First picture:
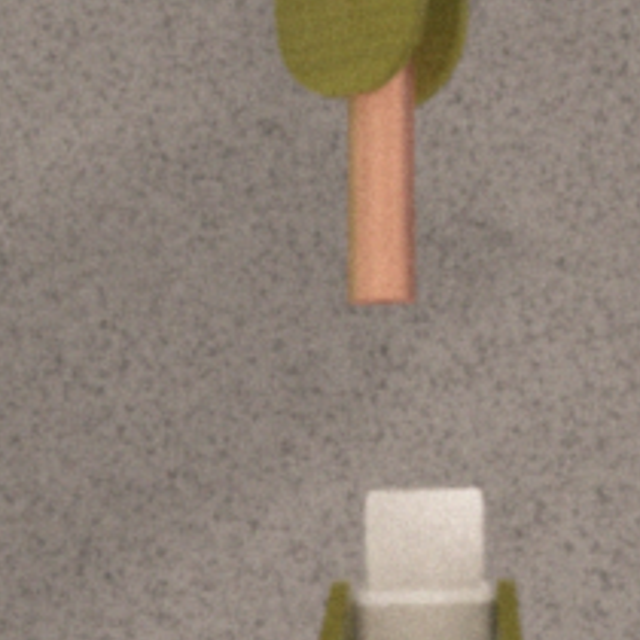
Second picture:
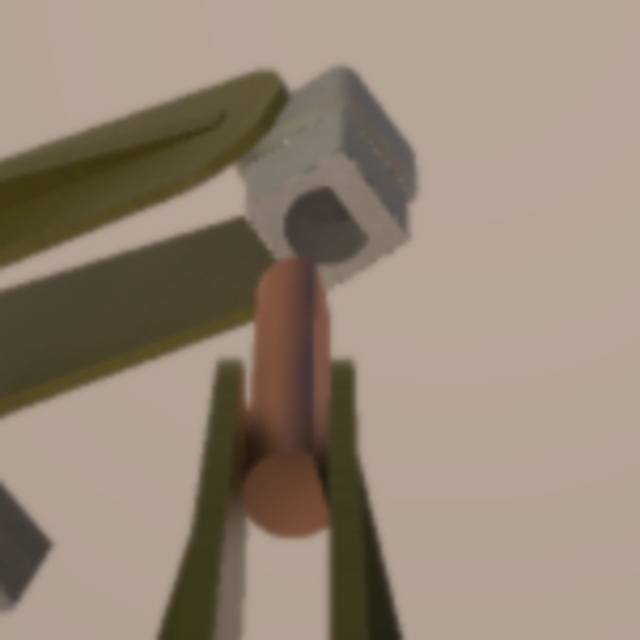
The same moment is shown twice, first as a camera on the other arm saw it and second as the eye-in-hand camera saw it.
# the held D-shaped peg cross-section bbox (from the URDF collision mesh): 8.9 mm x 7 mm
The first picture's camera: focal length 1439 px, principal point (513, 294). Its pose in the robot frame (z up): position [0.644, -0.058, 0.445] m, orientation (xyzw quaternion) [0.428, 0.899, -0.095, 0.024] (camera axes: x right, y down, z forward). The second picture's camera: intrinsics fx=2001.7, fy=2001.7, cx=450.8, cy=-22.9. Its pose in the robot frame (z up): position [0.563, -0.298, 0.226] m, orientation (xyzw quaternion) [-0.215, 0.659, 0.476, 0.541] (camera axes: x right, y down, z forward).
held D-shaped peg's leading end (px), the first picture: (382, 302)
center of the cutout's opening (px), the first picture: (423, 490)
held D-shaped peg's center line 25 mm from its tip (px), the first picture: (380, 115)
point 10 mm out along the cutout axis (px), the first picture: (423, 413)
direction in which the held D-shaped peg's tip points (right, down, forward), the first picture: [0.02, 0.99, -0.11]
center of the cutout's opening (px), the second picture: (327, 226)
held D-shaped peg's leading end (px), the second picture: (299, 294)
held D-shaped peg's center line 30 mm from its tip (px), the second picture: (294, 453)
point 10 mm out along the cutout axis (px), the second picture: (327, 266)
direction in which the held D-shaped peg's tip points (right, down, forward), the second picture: [-0.06, -0.33, 0.94]
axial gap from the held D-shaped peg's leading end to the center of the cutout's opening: 24.6 mm
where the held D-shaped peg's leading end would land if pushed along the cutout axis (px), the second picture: (303, 192)
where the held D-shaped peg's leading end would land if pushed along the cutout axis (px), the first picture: (383, 491)
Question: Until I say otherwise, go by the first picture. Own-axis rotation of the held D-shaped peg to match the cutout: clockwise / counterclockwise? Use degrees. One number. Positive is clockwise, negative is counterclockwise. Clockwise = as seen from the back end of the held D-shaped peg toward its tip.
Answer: -21
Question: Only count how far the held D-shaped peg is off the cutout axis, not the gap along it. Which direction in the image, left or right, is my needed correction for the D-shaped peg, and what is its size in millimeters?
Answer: Right, 5.2 mm
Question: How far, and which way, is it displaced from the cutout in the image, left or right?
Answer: 5.2 mm left
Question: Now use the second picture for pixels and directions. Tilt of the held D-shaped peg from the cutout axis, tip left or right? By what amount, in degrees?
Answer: 0 deg
